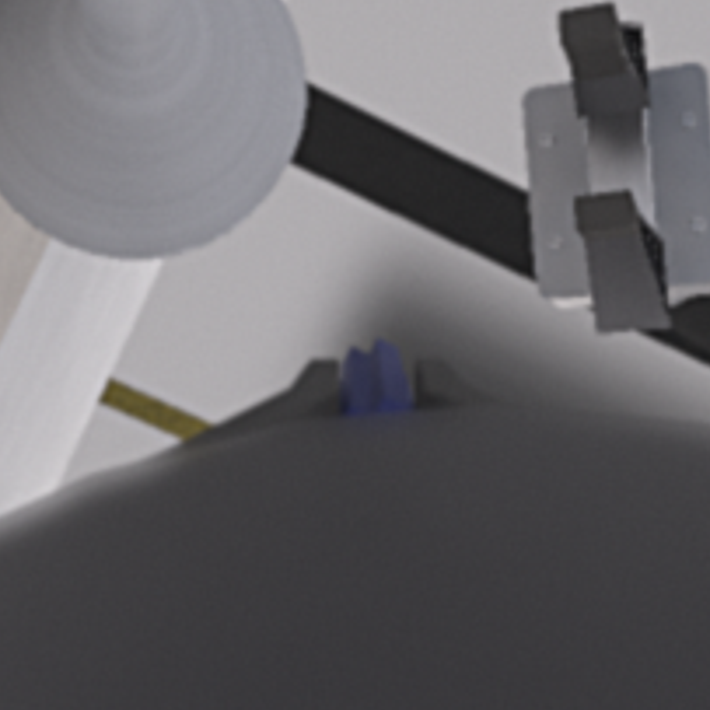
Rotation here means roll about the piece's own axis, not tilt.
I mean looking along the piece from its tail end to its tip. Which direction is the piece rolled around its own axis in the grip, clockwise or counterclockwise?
clockwise
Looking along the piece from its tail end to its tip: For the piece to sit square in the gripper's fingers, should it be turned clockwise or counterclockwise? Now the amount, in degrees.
counterclockwise, 27 degrees
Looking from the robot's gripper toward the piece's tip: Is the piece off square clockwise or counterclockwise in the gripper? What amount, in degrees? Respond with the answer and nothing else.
clockwise, 27 degrees
